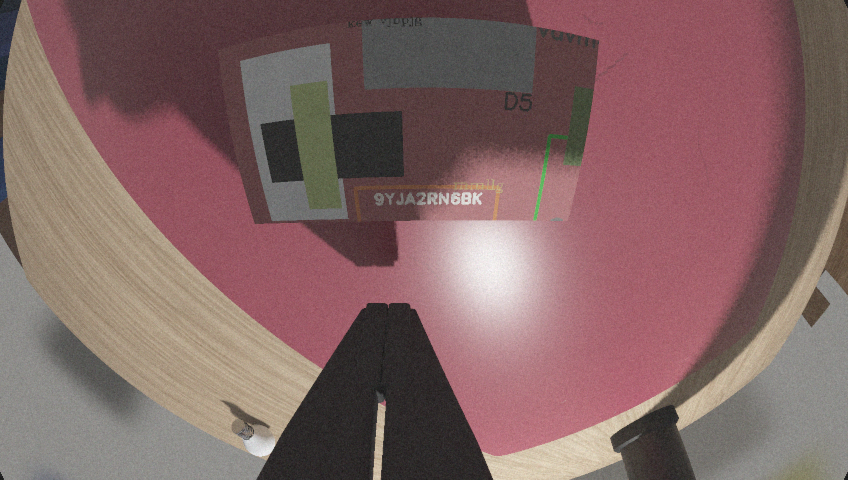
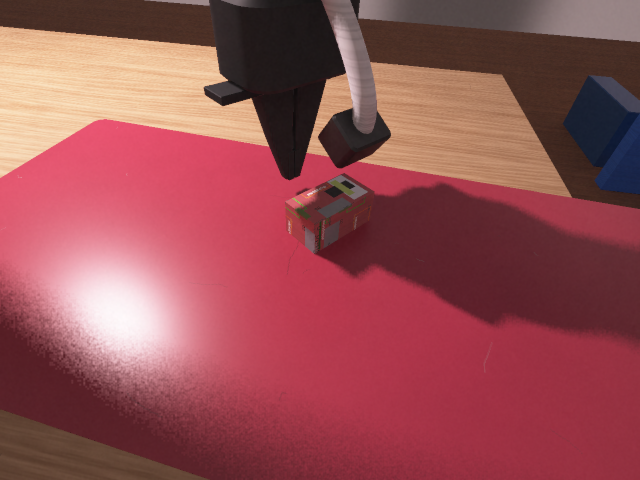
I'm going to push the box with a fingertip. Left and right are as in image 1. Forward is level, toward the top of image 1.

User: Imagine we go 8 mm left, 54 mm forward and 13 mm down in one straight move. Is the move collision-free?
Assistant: No.
